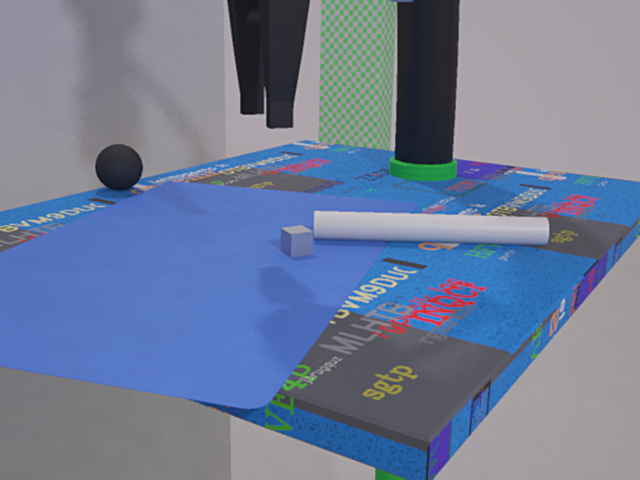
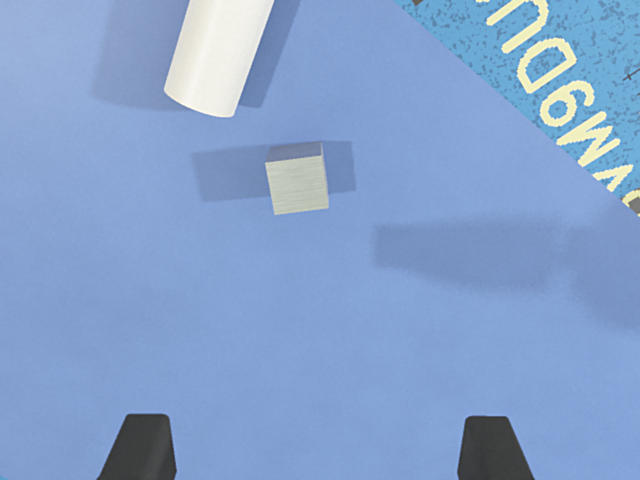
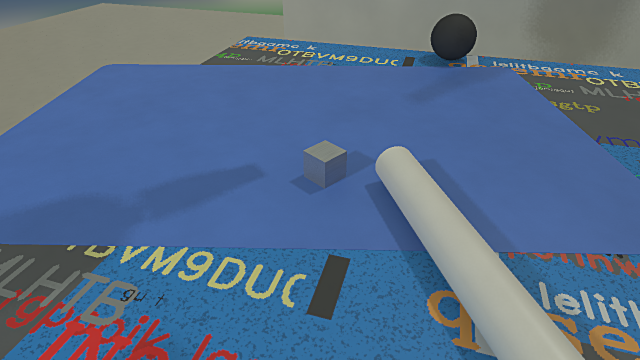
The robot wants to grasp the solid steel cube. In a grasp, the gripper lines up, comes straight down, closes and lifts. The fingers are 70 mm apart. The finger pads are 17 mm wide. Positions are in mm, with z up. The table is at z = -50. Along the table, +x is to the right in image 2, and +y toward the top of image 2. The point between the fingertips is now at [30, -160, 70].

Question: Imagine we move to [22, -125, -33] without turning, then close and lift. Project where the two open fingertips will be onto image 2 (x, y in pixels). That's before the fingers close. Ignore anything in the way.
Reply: [208, 172] and [389, 173]

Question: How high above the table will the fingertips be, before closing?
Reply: 17 mm

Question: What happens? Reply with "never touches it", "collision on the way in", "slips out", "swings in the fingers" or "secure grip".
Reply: secure grip

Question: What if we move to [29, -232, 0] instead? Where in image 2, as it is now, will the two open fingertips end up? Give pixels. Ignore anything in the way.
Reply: [232, 444] and [401, 445]

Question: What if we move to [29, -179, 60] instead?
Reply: [188, 467] and [442, 468]

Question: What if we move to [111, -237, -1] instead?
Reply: [427, 453] and [594, 454]

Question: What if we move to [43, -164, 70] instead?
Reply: [230, 456] and [513, 458]
